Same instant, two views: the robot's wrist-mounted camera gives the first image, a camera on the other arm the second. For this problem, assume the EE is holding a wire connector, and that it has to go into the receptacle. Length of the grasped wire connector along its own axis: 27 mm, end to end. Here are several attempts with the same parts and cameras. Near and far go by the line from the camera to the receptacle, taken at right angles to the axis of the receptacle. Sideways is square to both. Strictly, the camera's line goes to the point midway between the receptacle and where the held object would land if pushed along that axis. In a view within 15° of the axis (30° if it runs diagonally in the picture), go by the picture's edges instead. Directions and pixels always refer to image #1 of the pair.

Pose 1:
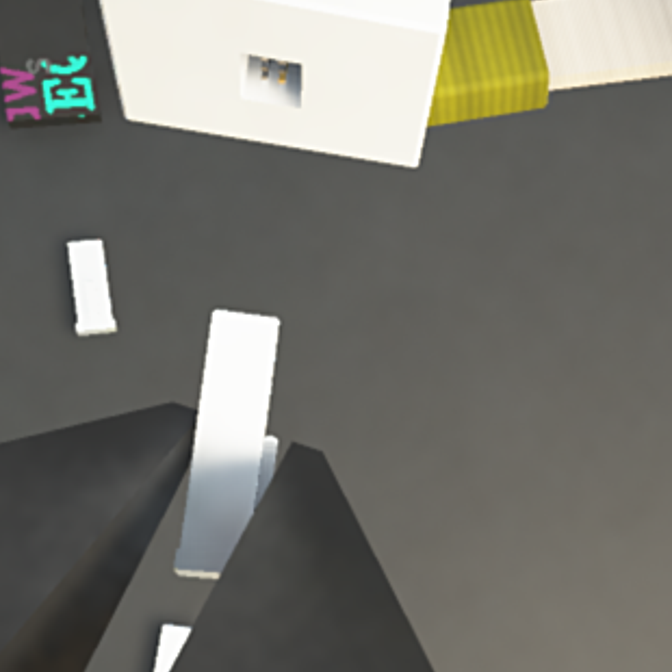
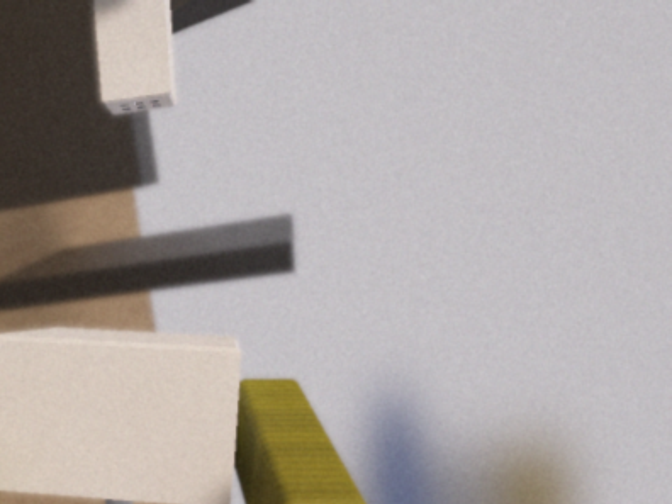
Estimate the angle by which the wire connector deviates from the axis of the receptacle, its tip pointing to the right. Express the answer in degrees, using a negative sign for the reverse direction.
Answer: -1.7

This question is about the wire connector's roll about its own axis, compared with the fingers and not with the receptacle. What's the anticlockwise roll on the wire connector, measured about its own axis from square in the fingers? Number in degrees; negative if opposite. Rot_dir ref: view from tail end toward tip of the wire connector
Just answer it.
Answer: -1.9

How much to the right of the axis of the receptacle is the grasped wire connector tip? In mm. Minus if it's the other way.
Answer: 1.7

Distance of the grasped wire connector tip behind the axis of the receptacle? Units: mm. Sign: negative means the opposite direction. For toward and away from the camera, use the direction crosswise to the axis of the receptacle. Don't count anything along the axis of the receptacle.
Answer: -0.9

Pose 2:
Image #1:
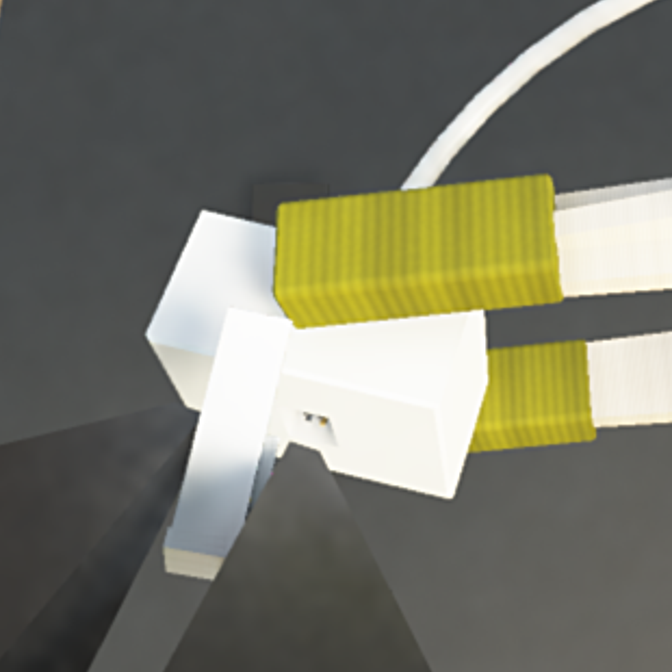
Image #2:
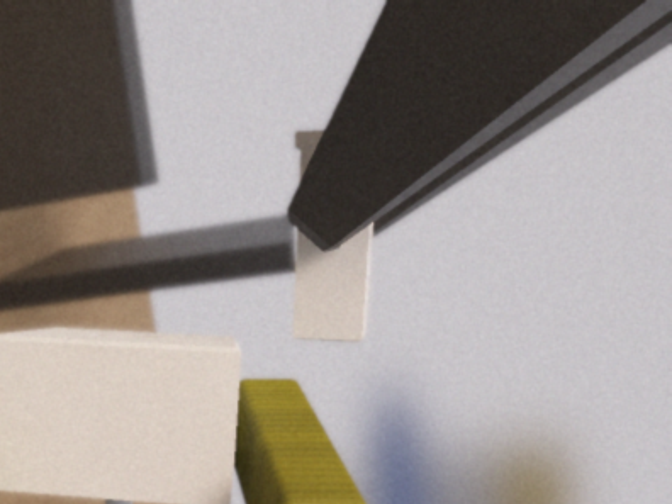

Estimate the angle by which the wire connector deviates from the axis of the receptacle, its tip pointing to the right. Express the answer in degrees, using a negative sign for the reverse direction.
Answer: -7.5

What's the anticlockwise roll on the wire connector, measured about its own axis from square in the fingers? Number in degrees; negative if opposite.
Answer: -0.1

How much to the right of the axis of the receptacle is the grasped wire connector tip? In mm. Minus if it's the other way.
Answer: -9.4

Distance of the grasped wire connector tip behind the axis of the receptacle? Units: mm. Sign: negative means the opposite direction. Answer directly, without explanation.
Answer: -26.3

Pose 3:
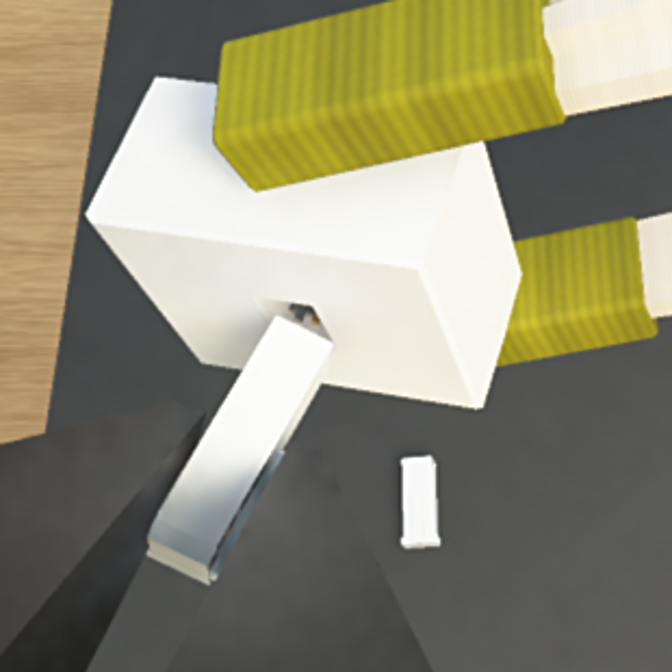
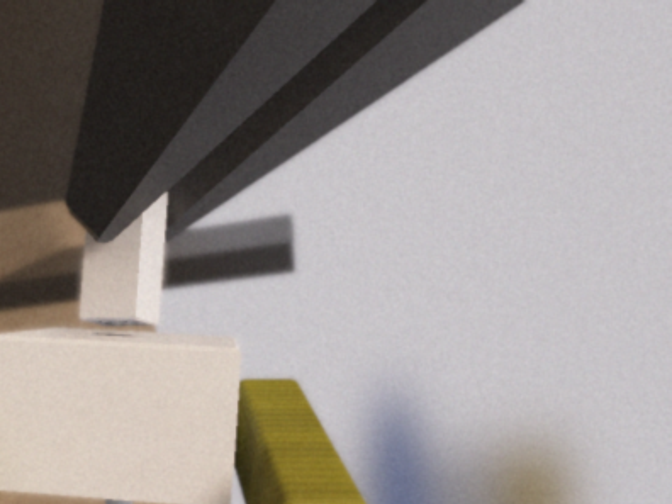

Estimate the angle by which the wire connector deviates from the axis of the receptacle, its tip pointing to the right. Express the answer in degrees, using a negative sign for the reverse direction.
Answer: 8.3

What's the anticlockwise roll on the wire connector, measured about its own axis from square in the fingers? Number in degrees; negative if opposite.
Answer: 0.3

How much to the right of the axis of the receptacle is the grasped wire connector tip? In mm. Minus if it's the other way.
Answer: 1.5

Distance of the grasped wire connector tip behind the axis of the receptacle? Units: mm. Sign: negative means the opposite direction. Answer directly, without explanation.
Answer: 0.3

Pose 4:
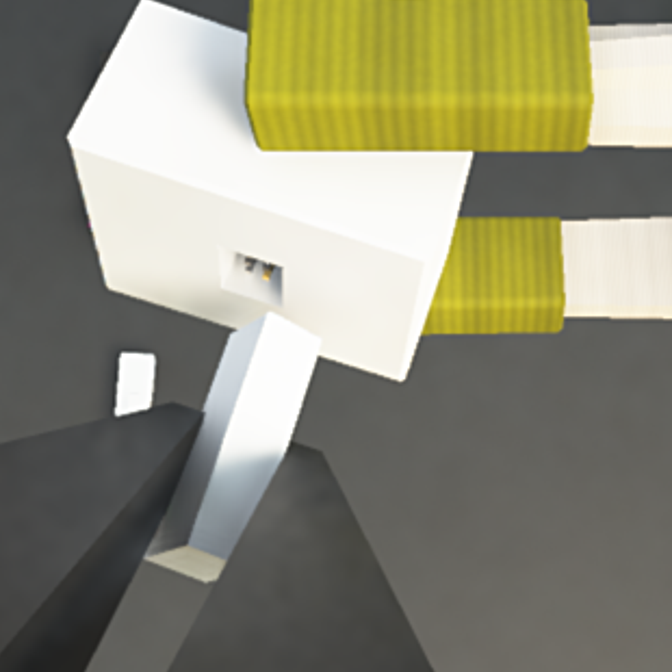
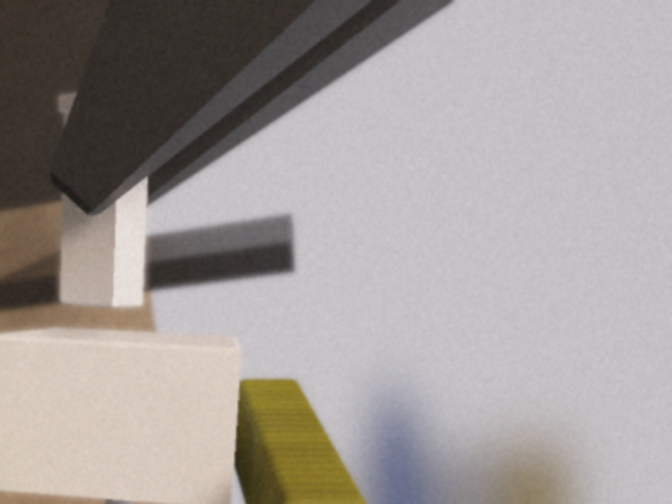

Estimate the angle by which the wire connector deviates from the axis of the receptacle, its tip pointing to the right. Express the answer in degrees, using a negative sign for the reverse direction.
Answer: -2.6

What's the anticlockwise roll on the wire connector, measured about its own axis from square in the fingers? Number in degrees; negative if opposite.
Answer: -25.2

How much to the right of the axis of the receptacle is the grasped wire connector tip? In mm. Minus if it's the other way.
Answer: 4.7

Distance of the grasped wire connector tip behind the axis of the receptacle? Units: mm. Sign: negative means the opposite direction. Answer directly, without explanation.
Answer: 2.3

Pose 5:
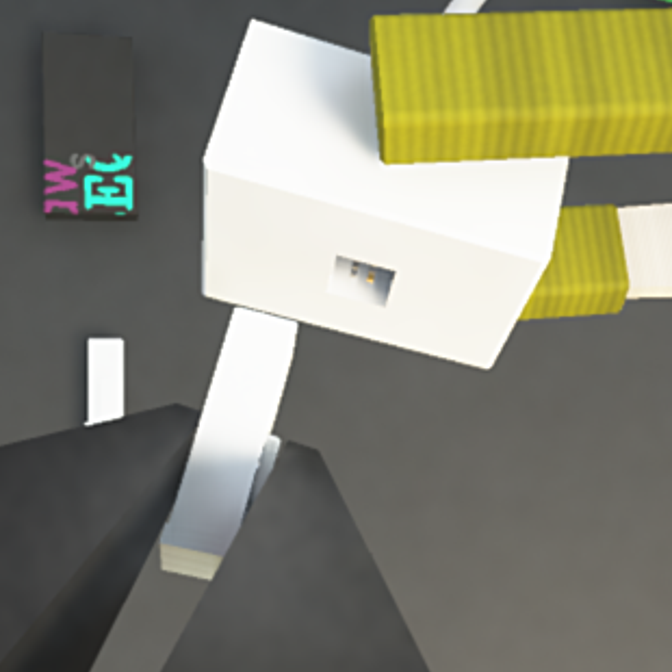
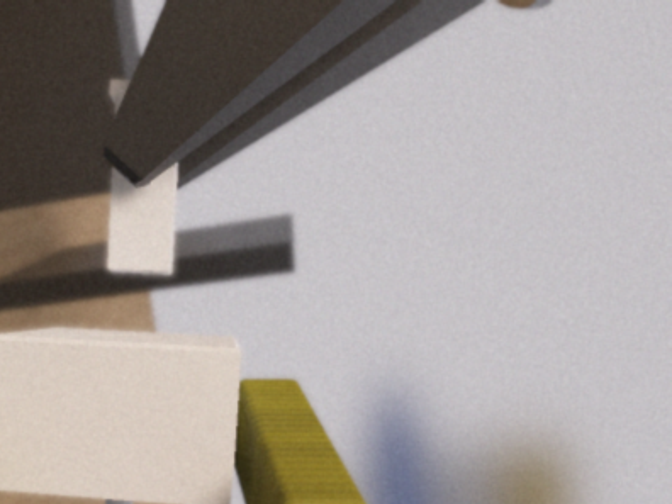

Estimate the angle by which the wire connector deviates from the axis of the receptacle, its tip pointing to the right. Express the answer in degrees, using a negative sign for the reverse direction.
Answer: 0.0

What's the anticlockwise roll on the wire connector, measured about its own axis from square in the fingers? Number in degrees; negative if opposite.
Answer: 0.0

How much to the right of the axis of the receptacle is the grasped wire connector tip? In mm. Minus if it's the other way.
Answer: -8.6

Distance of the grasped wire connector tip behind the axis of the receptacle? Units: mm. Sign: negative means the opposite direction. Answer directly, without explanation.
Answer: -0.3
